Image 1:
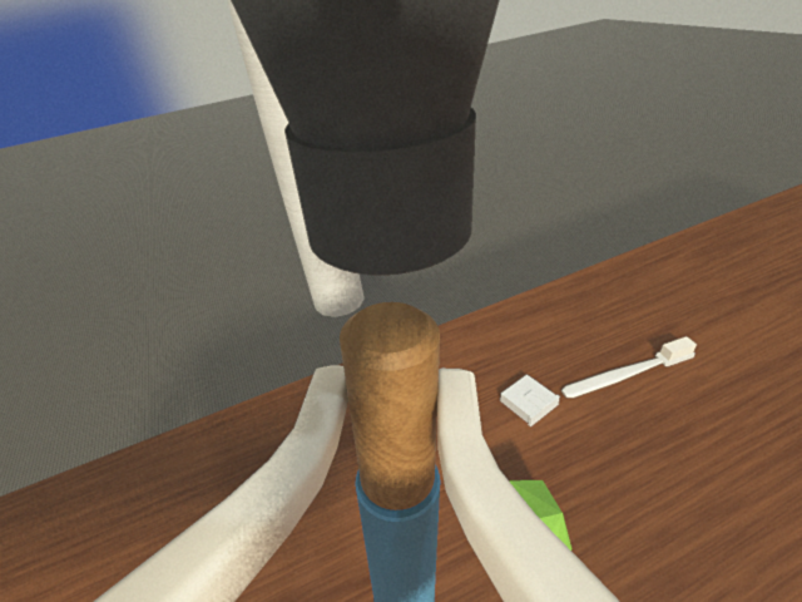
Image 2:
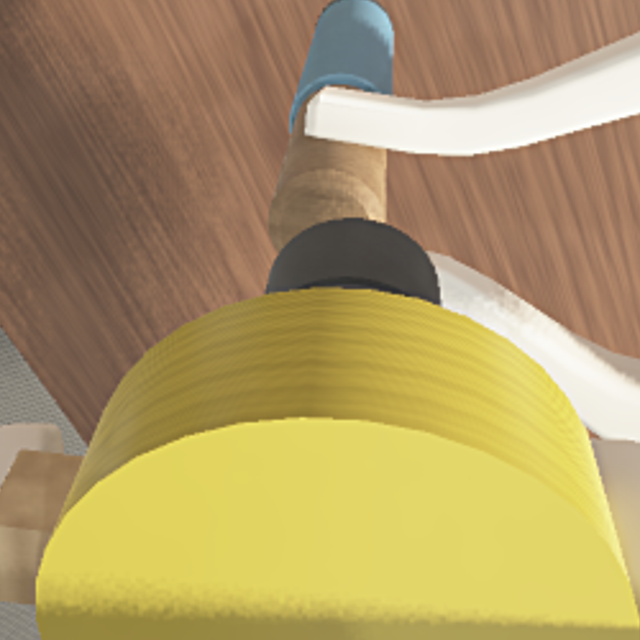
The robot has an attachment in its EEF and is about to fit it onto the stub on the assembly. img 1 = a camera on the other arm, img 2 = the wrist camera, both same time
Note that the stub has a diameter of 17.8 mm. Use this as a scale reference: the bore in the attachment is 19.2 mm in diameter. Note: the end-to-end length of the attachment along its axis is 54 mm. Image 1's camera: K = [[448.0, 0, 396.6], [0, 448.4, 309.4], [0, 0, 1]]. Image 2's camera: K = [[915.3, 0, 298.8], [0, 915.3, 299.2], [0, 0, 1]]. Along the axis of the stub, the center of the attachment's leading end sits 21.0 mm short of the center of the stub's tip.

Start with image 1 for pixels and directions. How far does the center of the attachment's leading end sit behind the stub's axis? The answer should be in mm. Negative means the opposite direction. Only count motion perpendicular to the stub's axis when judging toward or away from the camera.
-4.9
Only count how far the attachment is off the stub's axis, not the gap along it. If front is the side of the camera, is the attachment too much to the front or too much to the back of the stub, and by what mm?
Too much to the front, 4.9 mm.
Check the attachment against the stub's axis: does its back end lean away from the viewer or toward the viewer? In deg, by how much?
0°
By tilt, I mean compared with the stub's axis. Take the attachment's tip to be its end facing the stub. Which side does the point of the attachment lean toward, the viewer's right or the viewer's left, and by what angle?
The viewer's right, 2°
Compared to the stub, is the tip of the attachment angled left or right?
Right.
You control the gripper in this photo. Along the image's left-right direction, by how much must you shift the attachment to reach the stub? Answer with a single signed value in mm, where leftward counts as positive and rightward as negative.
+0.9 mm
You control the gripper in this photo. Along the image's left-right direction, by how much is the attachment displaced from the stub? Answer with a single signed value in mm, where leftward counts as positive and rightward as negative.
-0.9 mm
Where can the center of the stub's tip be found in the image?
(389, 325)
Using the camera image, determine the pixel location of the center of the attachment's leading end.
(390, 231)
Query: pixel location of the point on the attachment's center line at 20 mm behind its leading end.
(375, 68)
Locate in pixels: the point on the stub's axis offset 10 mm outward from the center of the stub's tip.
(386, 278)
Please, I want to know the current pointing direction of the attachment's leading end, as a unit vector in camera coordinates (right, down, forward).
[0.07, 0.78, 0.62]
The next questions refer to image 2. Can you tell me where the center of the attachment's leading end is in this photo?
(352, 294)
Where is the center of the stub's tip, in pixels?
(325, 230)
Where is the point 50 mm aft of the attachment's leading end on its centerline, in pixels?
(332, 608)
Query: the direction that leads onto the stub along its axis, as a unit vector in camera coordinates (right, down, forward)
[0.09, -0.49, 0.87]
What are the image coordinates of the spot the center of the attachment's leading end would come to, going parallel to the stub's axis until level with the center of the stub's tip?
(358, 225)
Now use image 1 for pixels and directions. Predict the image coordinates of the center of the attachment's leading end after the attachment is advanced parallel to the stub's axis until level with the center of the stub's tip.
(395, 344)
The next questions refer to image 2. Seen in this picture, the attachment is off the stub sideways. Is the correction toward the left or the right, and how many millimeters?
Toward the left, 4.7 mm
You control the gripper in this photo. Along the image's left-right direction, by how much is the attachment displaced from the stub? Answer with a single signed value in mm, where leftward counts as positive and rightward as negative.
-4.7 mm
